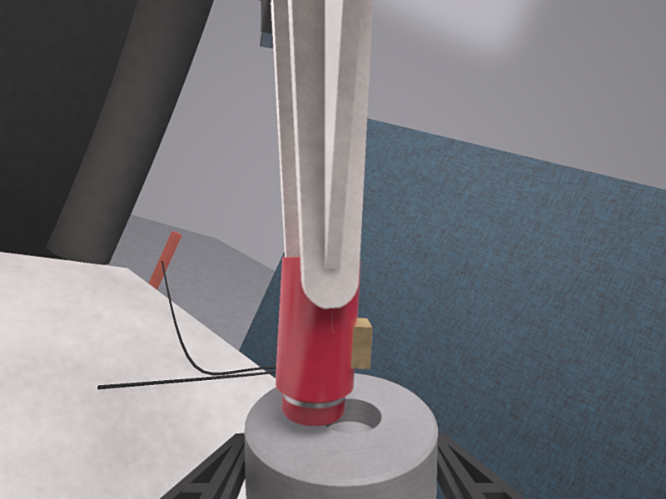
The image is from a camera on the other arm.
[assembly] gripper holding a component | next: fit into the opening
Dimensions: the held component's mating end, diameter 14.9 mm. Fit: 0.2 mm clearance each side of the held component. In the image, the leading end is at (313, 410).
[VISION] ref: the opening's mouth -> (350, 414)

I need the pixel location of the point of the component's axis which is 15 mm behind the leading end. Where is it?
(316, 347)
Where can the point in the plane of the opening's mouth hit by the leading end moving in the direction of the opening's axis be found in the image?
(313, 420)
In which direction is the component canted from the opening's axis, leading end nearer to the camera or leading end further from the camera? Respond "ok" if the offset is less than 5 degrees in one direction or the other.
ok
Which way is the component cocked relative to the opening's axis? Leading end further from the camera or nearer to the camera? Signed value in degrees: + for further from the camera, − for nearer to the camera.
-3.2
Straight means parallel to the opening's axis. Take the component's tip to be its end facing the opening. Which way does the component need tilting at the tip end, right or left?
Right
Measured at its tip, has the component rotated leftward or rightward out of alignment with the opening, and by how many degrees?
Leftward, 3.1°
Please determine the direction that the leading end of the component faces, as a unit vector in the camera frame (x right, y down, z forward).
[-0.06, 1.00, 0.01]
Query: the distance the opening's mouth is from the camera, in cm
9.2 cm
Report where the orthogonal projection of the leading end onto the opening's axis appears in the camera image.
(350, 404)
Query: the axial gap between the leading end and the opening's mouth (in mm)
2.6
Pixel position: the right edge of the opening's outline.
(381, 414)
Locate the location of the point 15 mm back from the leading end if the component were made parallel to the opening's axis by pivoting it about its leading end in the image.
(313, 348)
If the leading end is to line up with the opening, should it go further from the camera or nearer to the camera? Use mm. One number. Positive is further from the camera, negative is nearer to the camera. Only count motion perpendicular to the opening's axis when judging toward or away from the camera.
+2.8
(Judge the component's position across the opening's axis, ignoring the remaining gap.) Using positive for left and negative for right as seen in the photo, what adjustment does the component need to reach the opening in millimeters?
-9.0 mm
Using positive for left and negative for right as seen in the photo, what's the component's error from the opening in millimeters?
+9.0 mm
